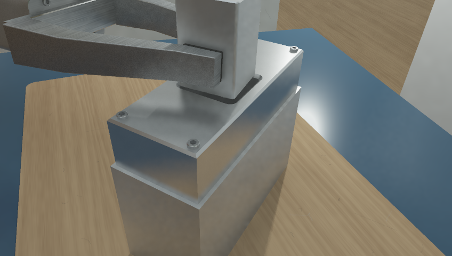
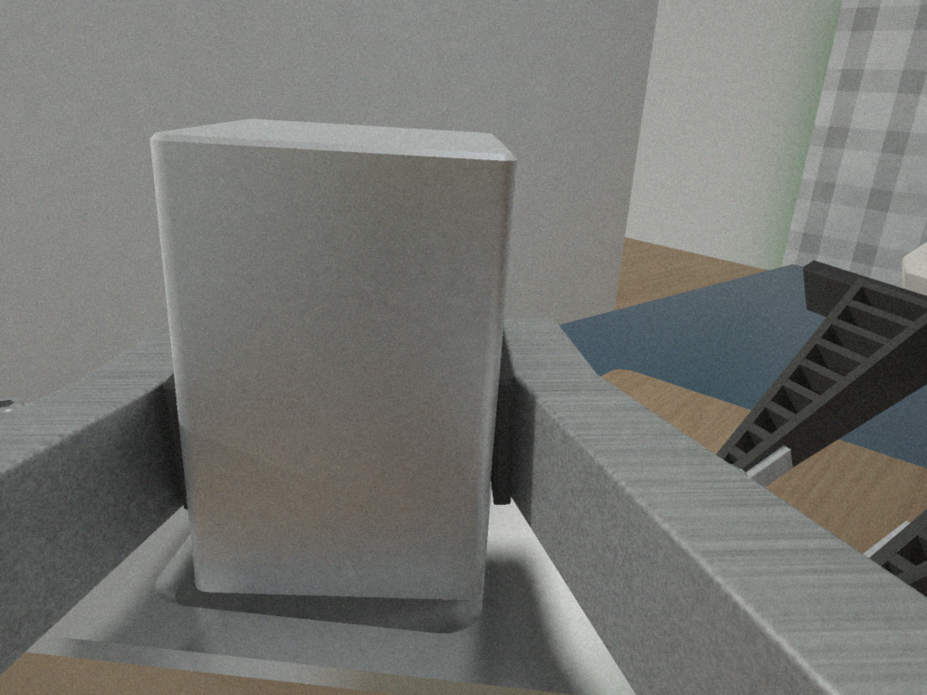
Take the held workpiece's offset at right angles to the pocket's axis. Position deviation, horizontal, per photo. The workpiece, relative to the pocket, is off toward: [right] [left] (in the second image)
Right
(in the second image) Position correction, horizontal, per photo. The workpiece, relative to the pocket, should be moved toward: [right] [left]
Left
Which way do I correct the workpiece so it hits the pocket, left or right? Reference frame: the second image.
left
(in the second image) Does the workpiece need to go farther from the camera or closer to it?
Farther from the camera, by 1 mm.
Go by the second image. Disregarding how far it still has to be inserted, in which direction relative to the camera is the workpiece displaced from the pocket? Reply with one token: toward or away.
toward
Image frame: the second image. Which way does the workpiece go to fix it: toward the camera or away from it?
Away from the camera, 1 mm.
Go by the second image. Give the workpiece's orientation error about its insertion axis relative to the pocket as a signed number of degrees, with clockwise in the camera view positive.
-6°
